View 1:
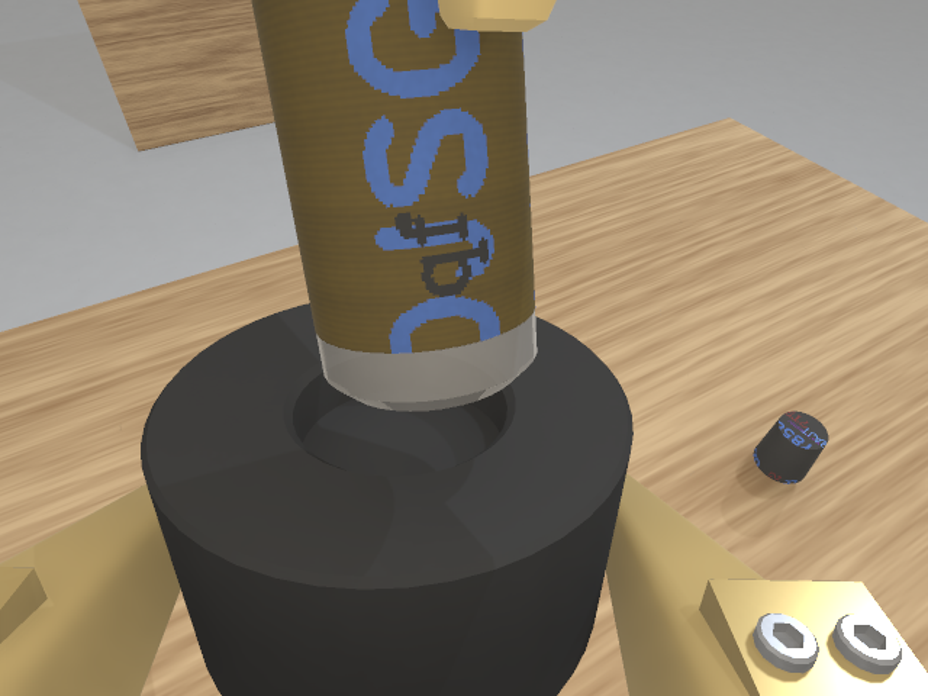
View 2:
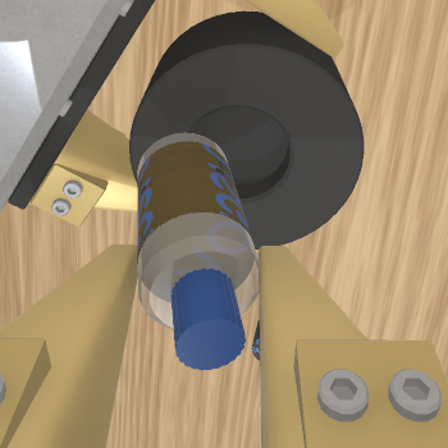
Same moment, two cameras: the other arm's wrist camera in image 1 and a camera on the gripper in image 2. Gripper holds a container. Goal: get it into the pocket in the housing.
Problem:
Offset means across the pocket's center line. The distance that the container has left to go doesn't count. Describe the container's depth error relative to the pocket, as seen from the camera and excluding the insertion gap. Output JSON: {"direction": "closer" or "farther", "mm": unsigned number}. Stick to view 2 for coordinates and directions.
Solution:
{"direction": "closer", "mm": 1.8}
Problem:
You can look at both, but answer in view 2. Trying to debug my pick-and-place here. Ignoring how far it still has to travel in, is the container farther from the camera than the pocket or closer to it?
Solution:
Closer
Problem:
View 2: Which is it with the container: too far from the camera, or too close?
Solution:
Too close to the camera, 1.8 mm.
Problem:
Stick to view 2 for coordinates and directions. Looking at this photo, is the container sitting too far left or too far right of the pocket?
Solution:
It's sitting too far left.
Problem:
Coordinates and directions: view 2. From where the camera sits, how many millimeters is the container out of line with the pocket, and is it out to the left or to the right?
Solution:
14.3 mm, to the left
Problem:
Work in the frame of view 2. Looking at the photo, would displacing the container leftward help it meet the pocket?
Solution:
No
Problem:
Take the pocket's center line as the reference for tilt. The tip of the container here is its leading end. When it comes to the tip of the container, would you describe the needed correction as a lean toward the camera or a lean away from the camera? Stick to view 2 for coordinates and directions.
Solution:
Toward
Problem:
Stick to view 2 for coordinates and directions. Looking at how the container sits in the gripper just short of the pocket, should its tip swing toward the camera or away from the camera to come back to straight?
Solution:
Its tip should swing 1.8° toward the camera.
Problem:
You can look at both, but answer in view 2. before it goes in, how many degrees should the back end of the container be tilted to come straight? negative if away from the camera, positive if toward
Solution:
-1.8°
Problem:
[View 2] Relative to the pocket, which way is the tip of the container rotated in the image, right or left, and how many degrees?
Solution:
Left, 10.5 degrees
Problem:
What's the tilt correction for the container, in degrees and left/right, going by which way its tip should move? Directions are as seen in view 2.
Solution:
10.5° right
